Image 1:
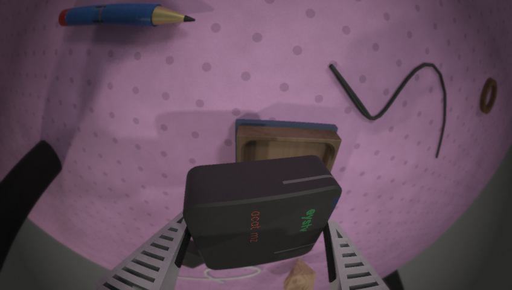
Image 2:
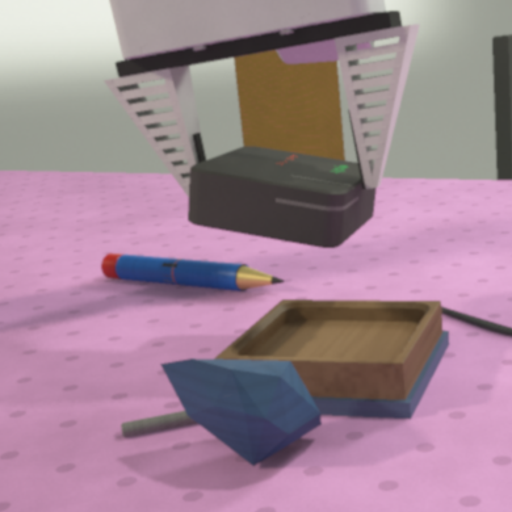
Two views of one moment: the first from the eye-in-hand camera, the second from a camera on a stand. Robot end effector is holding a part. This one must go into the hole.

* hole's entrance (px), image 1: [285, 178]
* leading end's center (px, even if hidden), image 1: [255, 205]
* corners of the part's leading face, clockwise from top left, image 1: [186, 166], [321, 154], [297, 226], [207, 239]
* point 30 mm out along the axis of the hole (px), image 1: [291, 212]
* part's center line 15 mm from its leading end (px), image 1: [262, 230]
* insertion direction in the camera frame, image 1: [-0.01, -0.55, 0.83]
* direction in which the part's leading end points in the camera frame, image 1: [-0.19, -0.54, 0.82]
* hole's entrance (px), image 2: [335, 327]
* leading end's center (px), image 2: [285, 219]
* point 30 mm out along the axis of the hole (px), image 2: [328, 250]
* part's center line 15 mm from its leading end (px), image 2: [288, 182]
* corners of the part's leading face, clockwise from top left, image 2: [184, 223], [243, 193], [373, 215], [334, 250]
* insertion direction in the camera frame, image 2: [0.07, 0.96, 0.27]
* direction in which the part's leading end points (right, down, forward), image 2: [-0.12, 0.95, 0.30]
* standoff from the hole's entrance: 38.6 mm
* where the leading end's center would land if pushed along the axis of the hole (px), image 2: [294, 312]
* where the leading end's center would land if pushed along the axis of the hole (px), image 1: [255, 159]
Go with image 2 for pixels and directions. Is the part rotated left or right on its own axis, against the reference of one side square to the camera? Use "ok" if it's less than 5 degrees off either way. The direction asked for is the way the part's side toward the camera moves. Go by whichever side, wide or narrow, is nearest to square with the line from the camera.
left
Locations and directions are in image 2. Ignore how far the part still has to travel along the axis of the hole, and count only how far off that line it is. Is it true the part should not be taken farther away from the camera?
Yes
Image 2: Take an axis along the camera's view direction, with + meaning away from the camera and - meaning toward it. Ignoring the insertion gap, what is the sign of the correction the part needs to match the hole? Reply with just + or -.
-
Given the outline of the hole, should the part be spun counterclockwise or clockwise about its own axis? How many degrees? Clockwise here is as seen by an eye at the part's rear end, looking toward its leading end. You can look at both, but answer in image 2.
clockwise, 1 degree
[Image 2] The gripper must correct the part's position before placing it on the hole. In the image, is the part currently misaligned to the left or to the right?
To the left
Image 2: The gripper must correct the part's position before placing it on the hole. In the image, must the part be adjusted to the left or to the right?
To the right
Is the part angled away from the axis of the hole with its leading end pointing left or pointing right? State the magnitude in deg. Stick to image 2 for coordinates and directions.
left, 10 degrees
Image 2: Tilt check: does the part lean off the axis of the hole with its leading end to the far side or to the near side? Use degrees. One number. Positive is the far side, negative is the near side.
+3
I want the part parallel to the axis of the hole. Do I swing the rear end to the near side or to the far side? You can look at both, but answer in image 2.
far side
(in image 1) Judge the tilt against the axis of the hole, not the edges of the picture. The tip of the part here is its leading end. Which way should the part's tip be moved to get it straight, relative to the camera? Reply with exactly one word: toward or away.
away
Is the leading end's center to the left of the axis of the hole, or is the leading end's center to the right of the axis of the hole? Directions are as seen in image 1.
left
